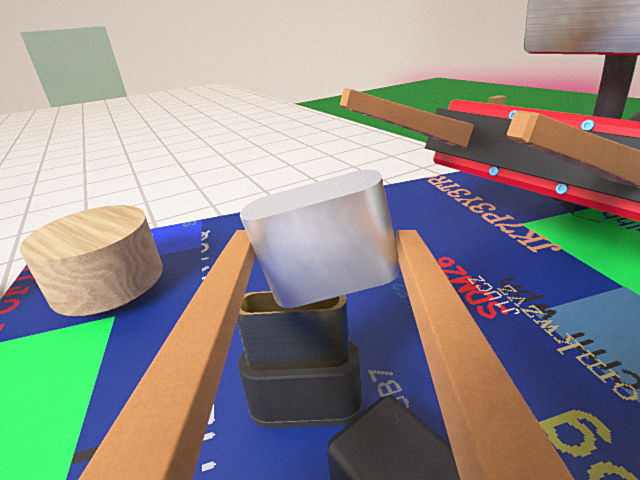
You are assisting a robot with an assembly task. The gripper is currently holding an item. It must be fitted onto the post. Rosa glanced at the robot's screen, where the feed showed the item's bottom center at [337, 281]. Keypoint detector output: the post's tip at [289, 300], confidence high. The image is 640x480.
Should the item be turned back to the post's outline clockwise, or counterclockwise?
clockwise
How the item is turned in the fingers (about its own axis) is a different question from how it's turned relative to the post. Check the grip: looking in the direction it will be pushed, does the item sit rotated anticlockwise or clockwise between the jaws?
It sits rotated anticlockwise between the jaws.
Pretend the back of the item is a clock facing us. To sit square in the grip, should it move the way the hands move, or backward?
It should move the way the hands move, 3.7°.
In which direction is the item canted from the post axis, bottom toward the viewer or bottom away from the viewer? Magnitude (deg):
Toward, 1.3°
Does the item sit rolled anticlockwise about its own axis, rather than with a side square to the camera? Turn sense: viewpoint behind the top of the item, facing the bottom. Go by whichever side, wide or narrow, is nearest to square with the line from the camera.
No
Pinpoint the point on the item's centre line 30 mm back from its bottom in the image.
[310, 194]
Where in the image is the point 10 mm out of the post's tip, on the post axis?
[285, 275]
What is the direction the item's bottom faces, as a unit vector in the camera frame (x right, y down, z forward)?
[0.26, 0.84, 0.47]
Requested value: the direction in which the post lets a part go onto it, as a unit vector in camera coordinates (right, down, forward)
[0.08, 0.87, 0.49]
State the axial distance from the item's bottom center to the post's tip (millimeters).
6.2 mm
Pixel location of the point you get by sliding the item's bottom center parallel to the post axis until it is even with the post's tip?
[338, 297]
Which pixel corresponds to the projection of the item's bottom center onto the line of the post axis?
[287, 285]
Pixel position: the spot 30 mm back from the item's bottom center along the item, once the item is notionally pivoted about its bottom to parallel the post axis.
[330, 191]
